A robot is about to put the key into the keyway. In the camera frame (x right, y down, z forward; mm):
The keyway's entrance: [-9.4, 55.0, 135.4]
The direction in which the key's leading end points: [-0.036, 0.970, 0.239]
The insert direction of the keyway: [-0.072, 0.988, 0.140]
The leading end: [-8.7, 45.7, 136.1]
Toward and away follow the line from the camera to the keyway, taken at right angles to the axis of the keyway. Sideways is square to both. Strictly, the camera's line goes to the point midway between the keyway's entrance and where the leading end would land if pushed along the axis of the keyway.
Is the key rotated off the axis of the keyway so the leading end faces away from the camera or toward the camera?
away

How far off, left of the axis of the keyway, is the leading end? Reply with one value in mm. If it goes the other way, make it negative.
-0.2

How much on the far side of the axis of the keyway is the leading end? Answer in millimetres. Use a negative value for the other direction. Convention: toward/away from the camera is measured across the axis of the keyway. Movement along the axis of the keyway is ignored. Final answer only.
2.0

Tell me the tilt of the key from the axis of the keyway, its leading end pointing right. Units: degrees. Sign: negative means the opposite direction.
2
